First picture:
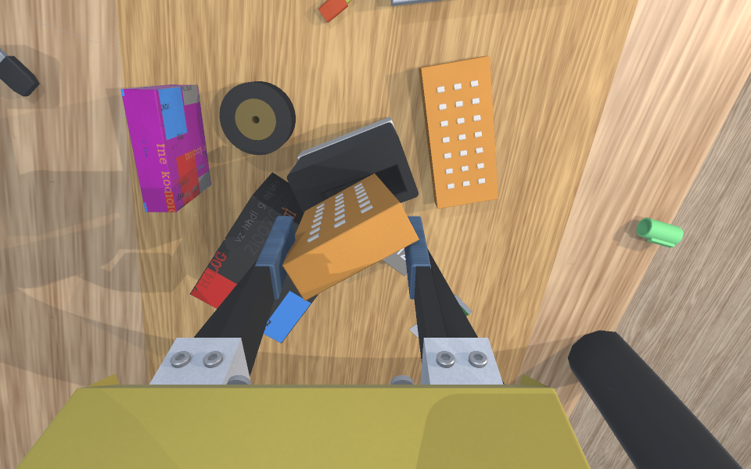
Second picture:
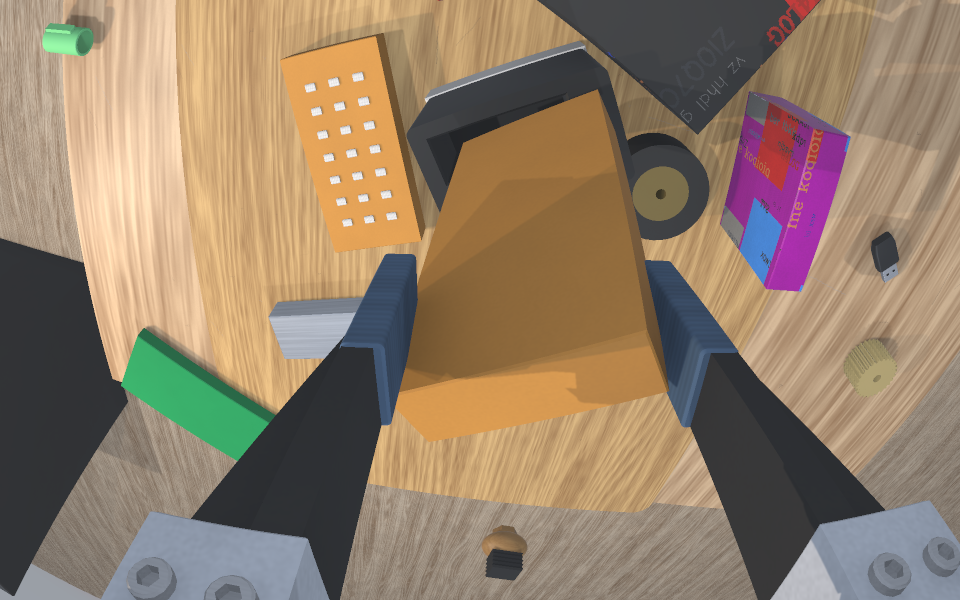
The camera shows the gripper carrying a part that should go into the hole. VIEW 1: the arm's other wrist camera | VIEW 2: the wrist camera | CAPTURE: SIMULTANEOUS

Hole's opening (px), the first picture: (364, 192)
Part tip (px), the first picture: (346, 203)
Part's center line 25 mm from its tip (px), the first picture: (346, 211)
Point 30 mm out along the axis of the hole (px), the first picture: (364, 207)
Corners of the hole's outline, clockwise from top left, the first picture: (322, 194), (396, 165), (405, 191), (333, 218)
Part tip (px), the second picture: (538, 135)
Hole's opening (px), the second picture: (504, 139)
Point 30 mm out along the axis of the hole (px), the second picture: (503, 168)
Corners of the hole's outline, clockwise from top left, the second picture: (429, 140), (565, 95), (579, 141), (447, 183)
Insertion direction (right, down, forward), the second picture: [0.05, -0.56, 0.83]
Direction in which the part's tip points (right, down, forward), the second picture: [0.11, -0.67, 0.73]
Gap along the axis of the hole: 8 mm
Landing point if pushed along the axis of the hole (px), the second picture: (537, 129)
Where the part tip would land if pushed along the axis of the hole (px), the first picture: (346, 199)
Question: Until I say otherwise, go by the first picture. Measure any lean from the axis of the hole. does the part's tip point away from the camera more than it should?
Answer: yes
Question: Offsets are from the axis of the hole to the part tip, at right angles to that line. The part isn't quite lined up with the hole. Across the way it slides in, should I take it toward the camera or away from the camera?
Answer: toward
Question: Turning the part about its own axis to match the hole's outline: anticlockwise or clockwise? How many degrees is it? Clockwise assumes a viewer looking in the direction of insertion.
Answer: 6° clockwise
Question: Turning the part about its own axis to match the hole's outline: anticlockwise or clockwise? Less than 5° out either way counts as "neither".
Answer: Clockwise
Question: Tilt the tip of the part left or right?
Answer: Right
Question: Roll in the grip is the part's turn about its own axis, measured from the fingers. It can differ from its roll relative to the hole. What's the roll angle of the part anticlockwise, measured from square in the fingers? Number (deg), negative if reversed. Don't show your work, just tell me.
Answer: 28
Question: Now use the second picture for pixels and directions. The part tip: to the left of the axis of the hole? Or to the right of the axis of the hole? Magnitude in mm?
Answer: 12 mm right
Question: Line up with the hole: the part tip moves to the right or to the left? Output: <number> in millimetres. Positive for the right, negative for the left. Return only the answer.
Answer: -12
